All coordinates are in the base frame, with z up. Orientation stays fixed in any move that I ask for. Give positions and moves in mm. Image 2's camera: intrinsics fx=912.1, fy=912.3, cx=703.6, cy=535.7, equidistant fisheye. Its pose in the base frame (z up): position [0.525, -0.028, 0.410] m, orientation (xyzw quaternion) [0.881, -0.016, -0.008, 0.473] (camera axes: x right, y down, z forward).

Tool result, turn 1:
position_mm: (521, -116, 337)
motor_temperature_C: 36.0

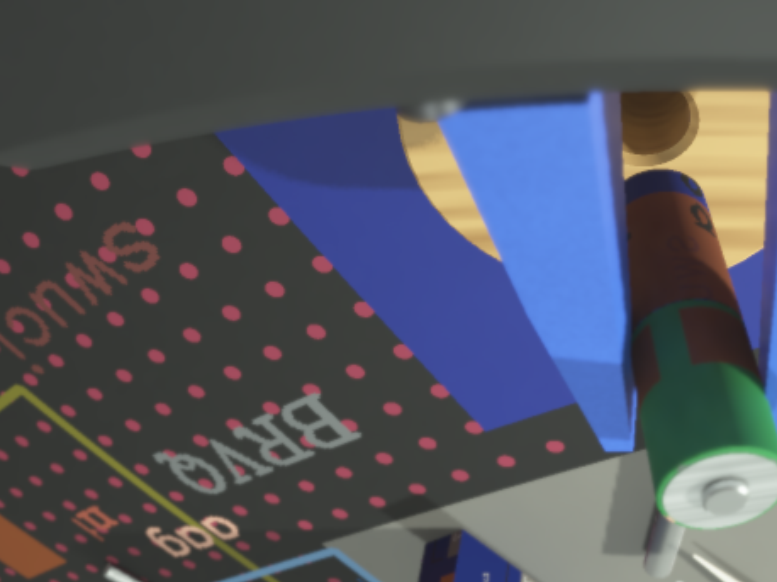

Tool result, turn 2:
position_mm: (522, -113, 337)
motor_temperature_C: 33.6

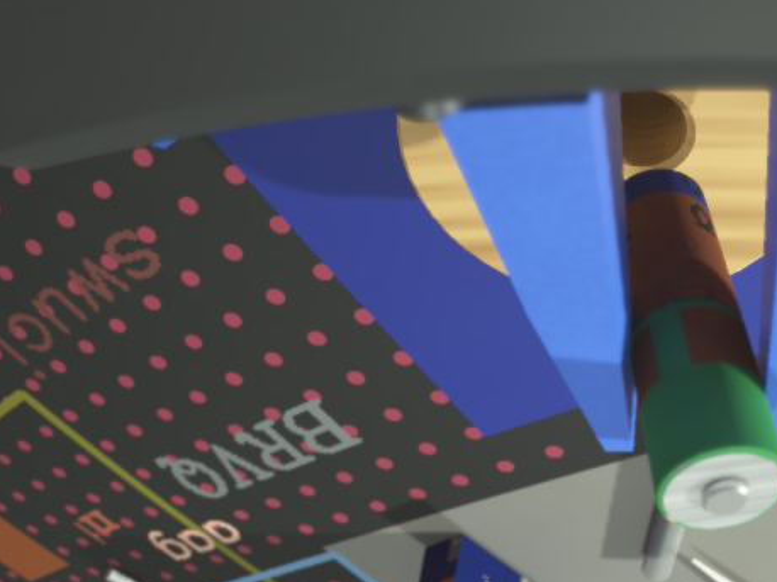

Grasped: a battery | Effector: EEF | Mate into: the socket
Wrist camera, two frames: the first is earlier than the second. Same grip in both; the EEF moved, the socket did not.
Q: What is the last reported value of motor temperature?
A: 33.6 C
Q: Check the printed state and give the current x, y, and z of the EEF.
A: (522, -113, 337)
